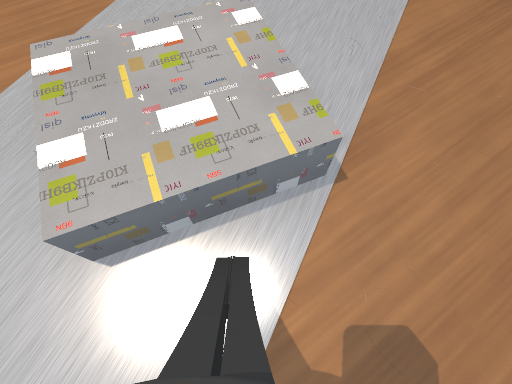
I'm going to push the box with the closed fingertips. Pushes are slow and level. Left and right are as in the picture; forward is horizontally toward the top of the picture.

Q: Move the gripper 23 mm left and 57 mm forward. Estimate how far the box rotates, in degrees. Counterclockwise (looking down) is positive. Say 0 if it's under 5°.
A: 0

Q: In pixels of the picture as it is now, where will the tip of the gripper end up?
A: (197, 164)

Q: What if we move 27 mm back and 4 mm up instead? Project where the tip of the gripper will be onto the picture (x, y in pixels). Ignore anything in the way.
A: (230, 323)
